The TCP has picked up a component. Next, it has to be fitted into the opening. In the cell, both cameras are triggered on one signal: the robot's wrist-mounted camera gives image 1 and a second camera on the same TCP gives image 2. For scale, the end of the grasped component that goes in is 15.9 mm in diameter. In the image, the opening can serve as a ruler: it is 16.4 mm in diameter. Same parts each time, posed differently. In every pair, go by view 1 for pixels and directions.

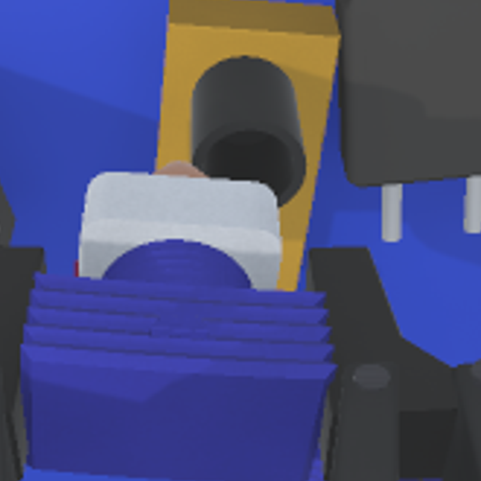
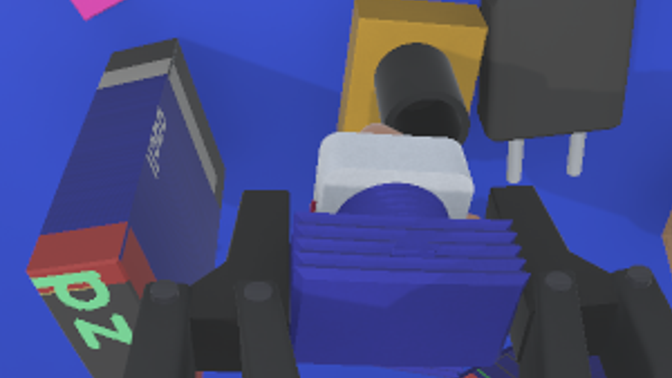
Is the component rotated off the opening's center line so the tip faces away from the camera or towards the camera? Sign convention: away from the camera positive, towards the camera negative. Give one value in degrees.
0
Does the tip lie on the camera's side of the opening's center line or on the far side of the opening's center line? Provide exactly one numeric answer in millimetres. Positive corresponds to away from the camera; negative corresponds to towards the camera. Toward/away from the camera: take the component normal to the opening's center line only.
-0.6
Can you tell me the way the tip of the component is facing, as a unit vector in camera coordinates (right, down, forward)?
[0.00, -0.42, 0.91]

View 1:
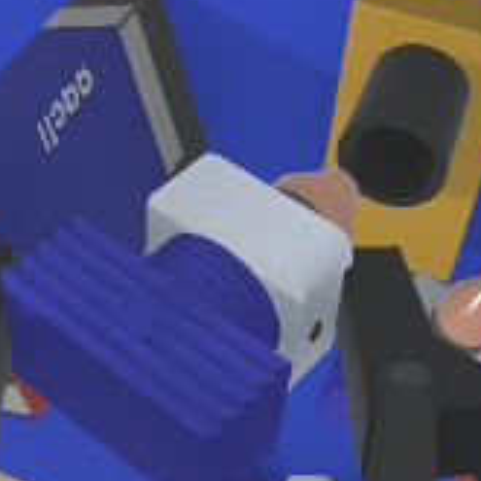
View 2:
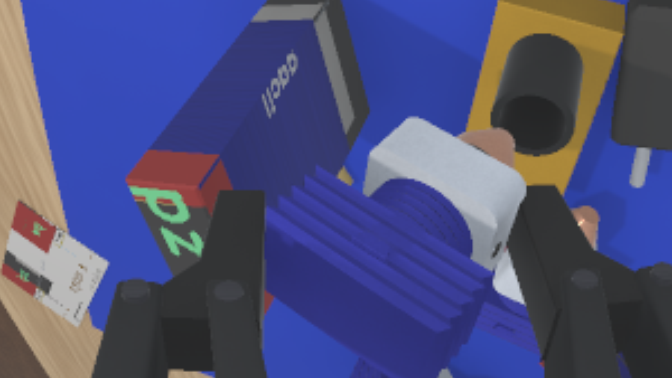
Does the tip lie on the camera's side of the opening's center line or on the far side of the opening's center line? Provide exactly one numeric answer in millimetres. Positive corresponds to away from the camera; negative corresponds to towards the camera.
-1.9
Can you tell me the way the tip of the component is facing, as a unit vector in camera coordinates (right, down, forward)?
[0.65, -0.40, 0.65]

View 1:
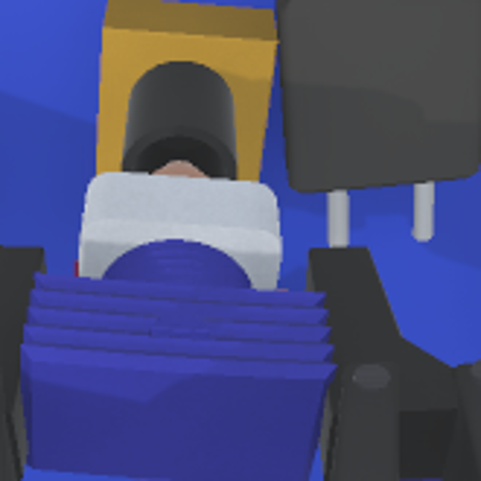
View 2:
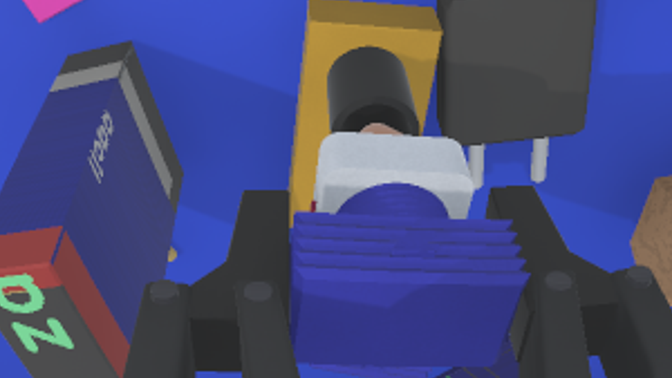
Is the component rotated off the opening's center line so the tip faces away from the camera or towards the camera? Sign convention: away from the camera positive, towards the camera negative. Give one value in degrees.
0
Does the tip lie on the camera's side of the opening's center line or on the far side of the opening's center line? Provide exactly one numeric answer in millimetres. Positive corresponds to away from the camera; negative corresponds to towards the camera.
0.0
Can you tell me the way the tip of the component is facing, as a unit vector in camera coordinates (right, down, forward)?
[0.00, -0.42, 0.91]
